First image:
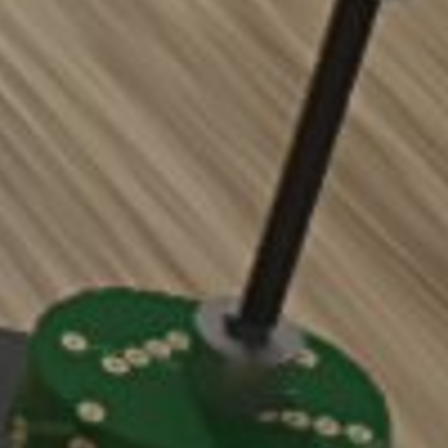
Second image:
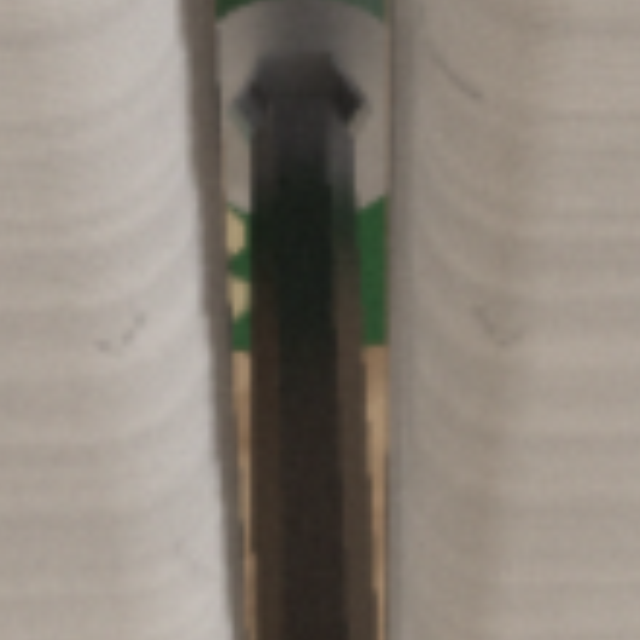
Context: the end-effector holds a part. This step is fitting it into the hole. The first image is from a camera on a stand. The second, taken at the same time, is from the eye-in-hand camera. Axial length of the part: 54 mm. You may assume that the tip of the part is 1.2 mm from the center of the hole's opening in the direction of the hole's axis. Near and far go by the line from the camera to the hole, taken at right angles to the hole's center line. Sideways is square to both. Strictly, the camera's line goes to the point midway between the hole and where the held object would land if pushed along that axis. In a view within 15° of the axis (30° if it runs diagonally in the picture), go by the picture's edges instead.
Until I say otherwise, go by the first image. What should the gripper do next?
It's lined up and straight, so push it straight in.

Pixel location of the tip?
(256, 317)

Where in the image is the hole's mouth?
(249, 329)

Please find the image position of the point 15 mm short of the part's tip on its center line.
(306, 162)

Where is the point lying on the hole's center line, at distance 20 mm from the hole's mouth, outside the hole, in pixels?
(315, 121)

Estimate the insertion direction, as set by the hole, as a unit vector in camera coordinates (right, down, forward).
[-0.13, 0.85, 0.50]

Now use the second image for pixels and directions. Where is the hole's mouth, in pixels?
(299, 111)

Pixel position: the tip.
(301, 135)

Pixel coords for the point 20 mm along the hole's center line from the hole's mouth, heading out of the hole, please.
(307, 419)

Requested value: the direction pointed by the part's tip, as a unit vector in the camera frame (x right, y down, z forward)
[-0.03, -0.62, 0.78]

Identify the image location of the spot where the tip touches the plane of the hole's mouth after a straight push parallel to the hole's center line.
(300, 118)

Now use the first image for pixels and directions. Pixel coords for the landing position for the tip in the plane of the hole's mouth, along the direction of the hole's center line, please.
(252, 330)
